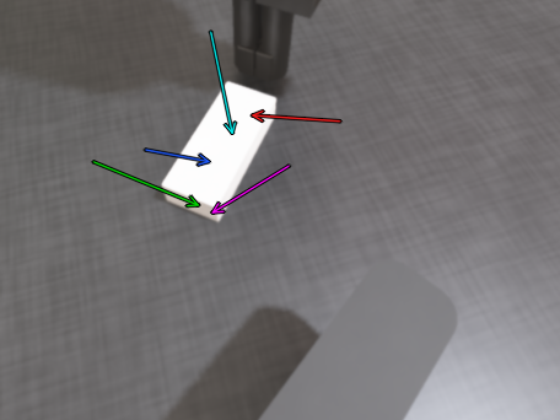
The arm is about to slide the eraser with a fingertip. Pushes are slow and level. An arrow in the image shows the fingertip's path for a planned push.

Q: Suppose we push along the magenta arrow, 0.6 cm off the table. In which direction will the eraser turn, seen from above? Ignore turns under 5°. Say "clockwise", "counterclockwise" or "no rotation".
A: clockwise
